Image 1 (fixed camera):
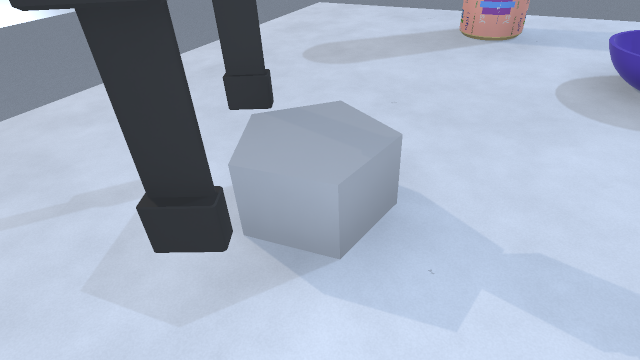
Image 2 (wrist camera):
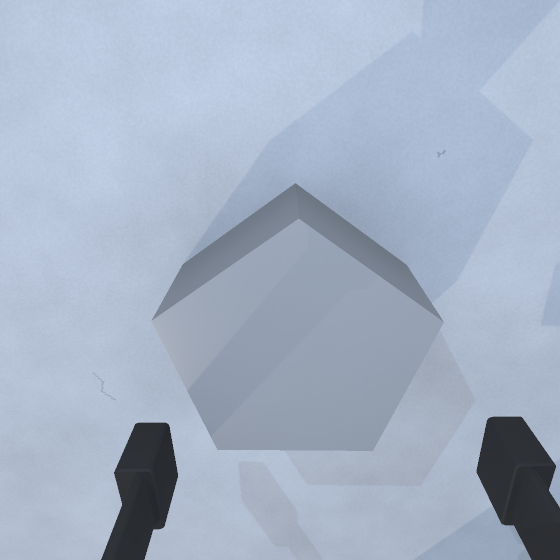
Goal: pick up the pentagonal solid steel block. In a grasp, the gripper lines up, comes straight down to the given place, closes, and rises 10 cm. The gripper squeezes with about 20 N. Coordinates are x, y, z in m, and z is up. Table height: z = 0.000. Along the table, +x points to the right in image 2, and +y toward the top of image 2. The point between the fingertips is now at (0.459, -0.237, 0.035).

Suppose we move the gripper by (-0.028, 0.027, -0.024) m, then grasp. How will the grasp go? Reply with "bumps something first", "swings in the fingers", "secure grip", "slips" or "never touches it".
bumps something first

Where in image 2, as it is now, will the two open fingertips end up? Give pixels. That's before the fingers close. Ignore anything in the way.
(99, 337) and (383, 331)

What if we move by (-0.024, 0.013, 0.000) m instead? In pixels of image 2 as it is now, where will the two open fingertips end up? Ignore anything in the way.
(94, 418) and (410, 412)

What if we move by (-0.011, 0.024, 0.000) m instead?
(128, 389) and (457, 383)

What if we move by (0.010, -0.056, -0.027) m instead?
(224, 500) and (454, 497)

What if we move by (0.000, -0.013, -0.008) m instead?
(183, 459) and (463, 455)

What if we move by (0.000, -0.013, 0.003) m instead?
(176, 486) and (476, 482)
